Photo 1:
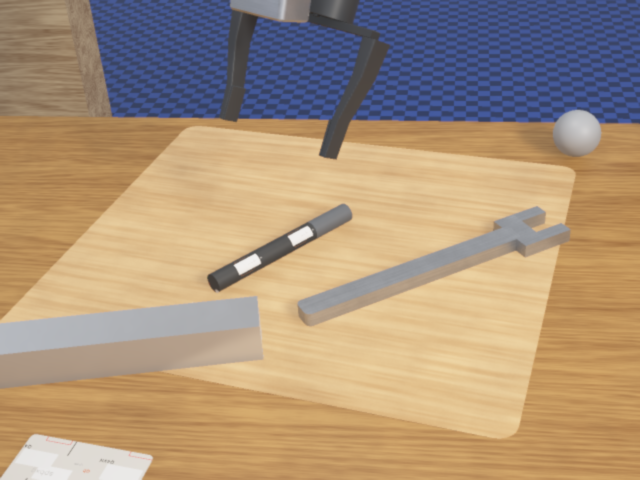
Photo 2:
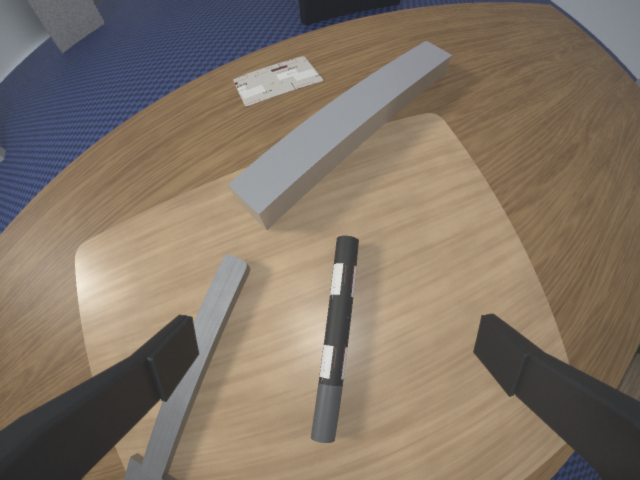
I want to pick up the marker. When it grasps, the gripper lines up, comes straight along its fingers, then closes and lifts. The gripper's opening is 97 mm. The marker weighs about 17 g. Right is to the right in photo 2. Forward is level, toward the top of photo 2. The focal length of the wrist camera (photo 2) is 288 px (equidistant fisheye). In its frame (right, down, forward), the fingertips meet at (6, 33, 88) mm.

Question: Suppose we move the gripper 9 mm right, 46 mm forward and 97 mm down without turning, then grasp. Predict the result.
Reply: It's held firmly, and lifts cleanly.

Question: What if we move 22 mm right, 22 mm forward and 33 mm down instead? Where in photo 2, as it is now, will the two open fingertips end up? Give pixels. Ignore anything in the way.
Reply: (275, 290) and (477, 287)

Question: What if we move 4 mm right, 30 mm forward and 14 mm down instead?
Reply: (225, 262) and (461, 262)

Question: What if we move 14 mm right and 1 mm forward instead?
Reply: (234, 336) and (507, 327)

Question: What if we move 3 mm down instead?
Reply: (199, 335) and (472, 334)
